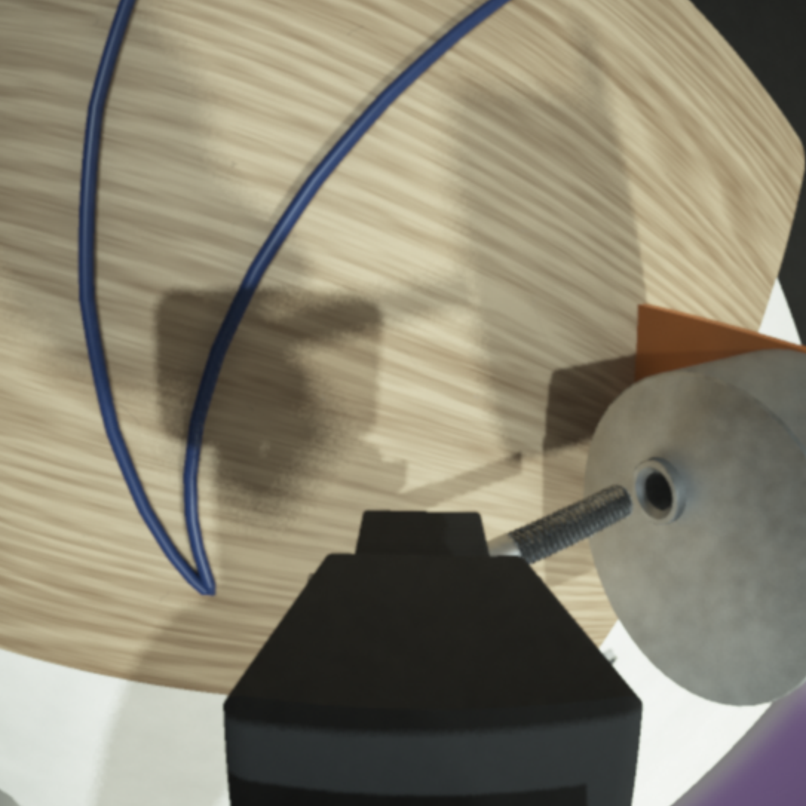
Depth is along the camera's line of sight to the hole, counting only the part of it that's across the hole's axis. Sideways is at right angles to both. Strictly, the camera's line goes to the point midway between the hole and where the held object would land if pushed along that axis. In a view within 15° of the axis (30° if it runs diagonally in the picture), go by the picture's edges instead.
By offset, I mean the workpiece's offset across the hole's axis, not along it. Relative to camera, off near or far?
Far
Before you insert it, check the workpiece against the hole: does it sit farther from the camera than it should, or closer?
Farther
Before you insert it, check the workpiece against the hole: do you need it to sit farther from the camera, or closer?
Closer
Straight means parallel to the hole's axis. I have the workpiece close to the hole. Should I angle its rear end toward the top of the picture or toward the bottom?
Top
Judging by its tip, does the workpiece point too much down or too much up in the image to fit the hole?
up
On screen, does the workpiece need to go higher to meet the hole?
No
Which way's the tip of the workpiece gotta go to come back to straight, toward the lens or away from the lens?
Away
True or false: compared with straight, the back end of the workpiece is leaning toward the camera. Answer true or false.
false
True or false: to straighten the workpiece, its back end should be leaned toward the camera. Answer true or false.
true
